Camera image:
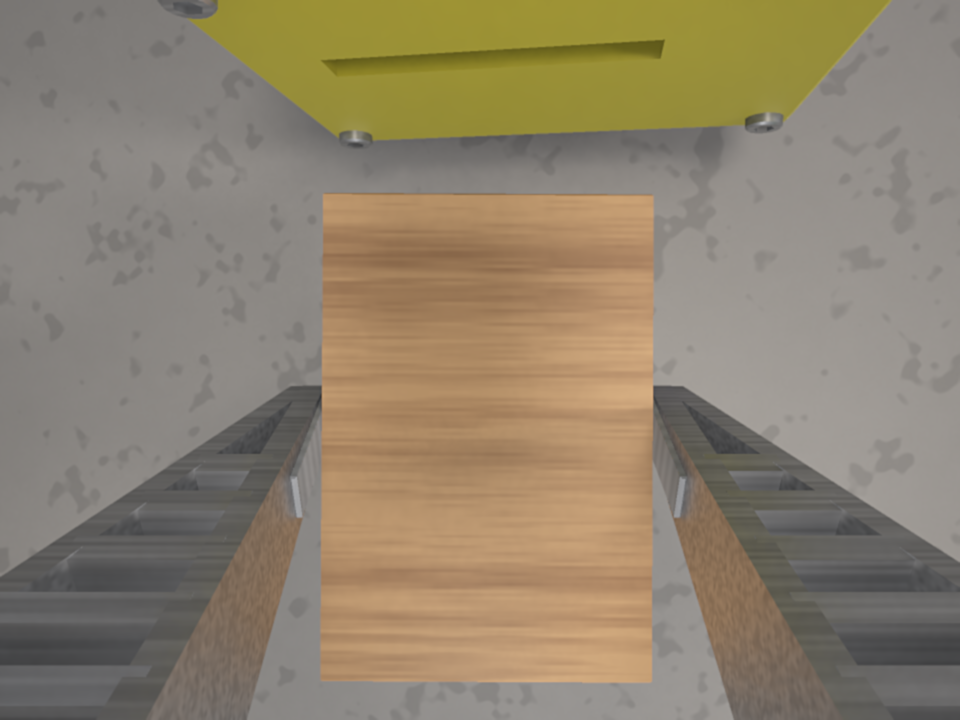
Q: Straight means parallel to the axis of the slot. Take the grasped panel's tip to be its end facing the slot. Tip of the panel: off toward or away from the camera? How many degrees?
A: Away, 1.9°
